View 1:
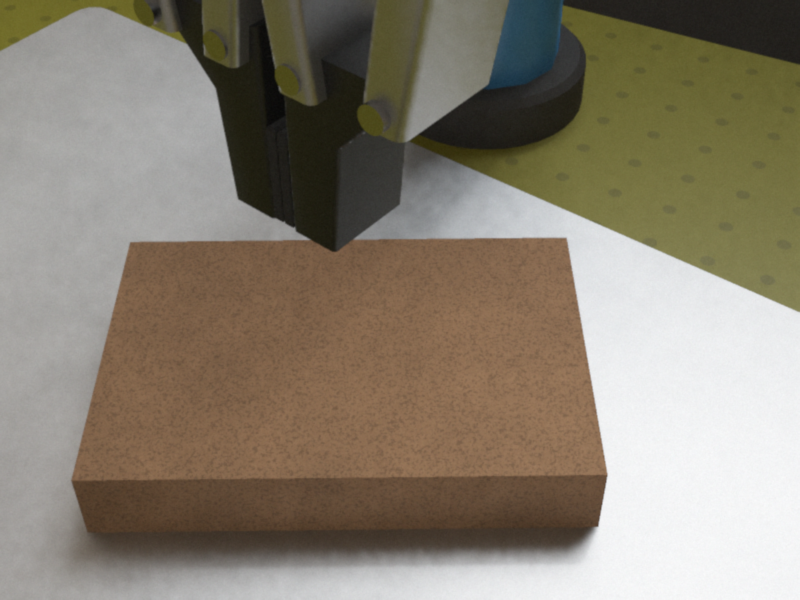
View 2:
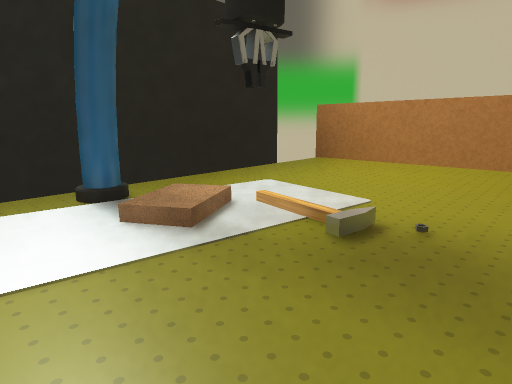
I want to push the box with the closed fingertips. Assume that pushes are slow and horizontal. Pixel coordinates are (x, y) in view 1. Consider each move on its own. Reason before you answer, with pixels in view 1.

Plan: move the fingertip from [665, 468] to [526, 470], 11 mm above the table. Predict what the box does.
Center of mass: [346, 373]
Looking along the push, its line passes 40 mm left of the center of mass.
Pushing on the left turns it clockwise.
Answer: It slides, and turns clockwise by about 10° (seen from above).

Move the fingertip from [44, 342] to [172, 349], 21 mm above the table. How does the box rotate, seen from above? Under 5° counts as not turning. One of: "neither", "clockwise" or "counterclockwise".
Center of mass: [346, 373]
Looking along the push, its line passes 2 mm right of the center of mass.
That leaves almost no lever to turn it.
Answer: neither

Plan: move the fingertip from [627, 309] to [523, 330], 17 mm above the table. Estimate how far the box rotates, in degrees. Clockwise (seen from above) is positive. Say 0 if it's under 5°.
Center of mass: [346, 373]
Looking along the push, its line passes 1 mm left of the center of mass.
That leaves almost no lever to turn it.
Answer: 0

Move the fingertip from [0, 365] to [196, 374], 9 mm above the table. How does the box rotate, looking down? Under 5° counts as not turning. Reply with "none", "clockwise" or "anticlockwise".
Center of mass: [346, 373]
The line of the push goes through the center of mass.
That leaves almost no lever to turn it.
Answer: none
